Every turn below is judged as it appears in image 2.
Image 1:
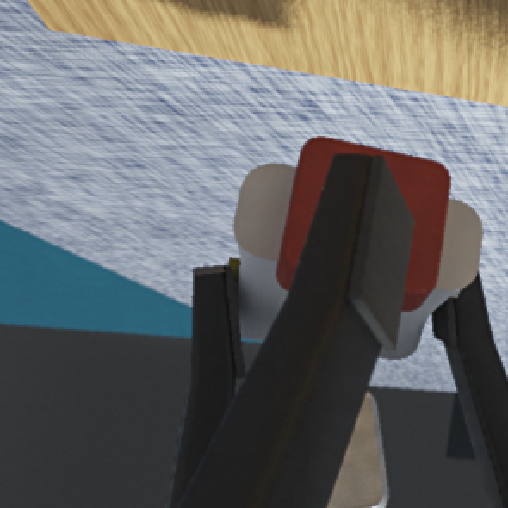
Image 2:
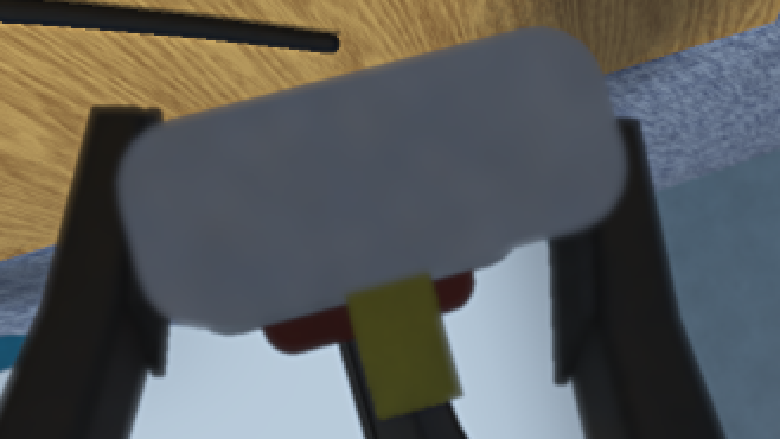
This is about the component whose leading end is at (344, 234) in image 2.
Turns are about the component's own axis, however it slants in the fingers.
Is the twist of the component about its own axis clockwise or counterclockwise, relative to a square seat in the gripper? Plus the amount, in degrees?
counterclockwise, 17 degrees
